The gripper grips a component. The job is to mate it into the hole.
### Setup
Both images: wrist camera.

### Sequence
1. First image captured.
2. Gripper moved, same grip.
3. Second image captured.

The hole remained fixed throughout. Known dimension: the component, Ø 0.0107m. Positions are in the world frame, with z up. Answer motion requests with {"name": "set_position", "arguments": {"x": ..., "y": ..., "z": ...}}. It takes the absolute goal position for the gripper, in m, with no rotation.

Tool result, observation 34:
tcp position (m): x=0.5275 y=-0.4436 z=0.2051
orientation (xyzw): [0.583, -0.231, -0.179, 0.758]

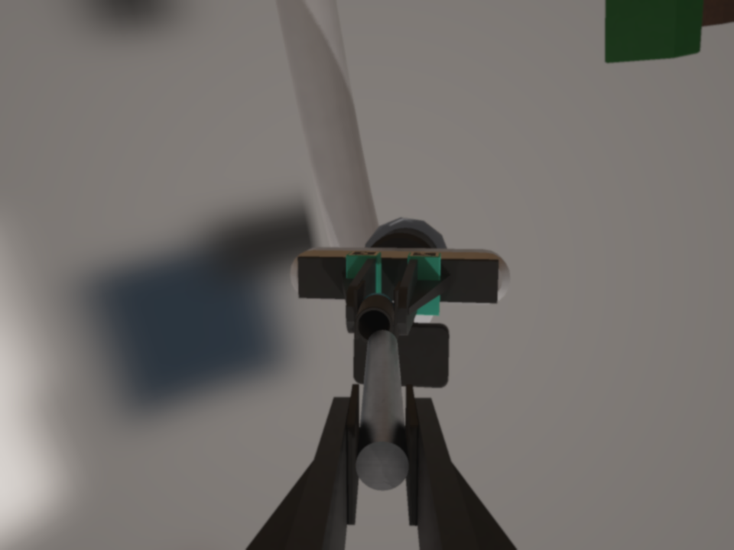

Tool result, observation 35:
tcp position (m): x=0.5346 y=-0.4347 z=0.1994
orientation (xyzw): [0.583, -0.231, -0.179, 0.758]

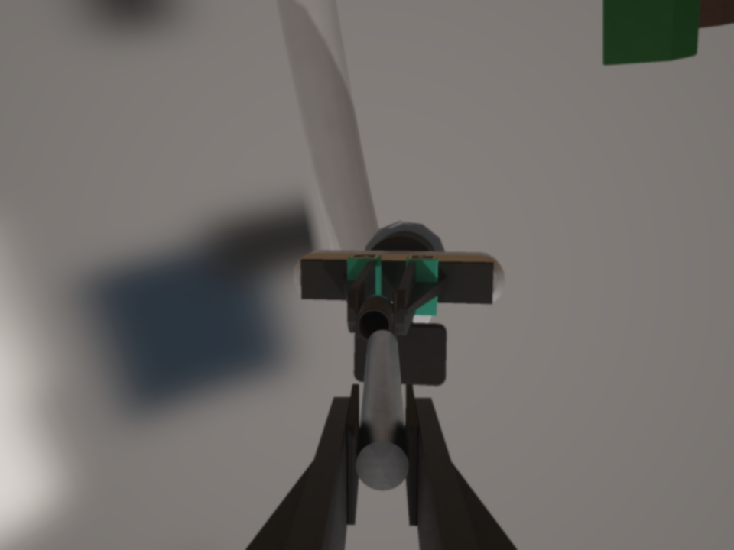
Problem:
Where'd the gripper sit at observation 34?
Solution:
x=0.5275 y=-0.4436 z=0.2051
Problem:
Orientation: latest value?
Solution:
[0.583, -0.231, -0.179, 0.758]
